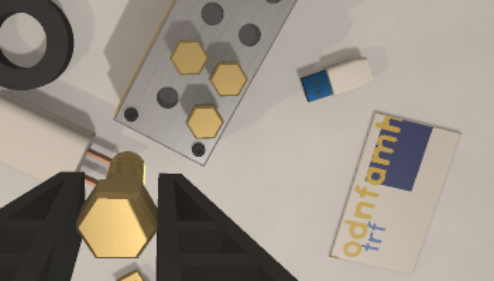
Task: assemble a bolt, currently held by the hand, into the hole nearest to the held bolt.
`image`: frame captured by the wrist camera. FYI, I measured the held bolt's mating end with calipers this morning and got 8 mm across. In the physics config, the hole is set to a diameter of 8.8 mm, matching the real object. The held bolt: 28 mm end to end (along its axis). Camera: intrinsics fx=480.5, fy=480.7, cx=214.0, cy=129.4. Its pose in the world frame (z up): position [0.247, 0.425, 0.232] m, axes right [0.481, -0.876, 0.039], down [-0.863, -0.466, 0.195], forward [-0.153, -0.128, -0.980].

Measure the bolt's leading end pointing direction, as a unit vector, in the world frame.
[0.06, 0.11, -0.99]
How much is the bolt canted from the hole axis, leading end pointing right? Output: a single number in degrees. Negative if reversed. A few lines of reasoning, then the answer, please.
Leading end at (127, 167)
20 mm back along its center line: (120, 208)
If it were straight, that would be at (112, 197)
The difference has a component of 7.5 px right
At about 5.54 px/mm, that's 7.5 / 5.54 = 1.4 mm
Its rear end leans asin(1.4 / 20) = 4° that way, so its leading end points left
Final answer: -4
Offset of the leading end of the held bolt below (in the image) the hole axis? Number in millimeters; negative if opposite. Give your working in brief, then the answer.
Leading end at (127, 167), hole at (167, 97)
Gap along the axis ≈ 85.1 mm
Pushed straight in, it lands at (157, 108)
Its miss has a component of 11.0 px down in the image
Scale that way ≈ 2.51 px/mm
Offset = 11.0 / 2.51 = 4.4 mm
Final answer: 4.4
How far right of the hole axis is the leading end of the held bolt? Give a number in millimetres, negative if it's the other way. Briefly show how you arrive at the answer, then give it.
Leading end at (127, 167), hole at (167, 97)
Gap along the axis ≈ 85.1 mm
Pushed straight in, it lands at (157, 108)
Its miss has a component of 10.6 px left
Scale that way ≈ 2.54 px/mm
Offset = 10.6 / 2.54 = 4.2 mm
Final answer: -4.2
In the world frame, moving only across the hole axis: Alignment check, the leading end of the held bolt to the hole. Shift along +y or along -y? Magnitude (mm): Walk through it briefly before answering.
Move right ≈ 4.2 mm, along [0.48, -0.88, 0.00]
Move down in the image ≈ -4.4 mm, along [-0.88, -0.48, 0.00]
y: 4.2 × -0.88 + -4.4 × -0.48 = -1.6 mm
Final answer: 1.6 mm -y
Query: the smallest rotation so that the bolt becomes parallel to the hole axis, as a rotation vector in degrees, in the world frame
[-6, 4, 0]
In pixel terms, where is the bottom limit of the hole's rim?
(167, 108)
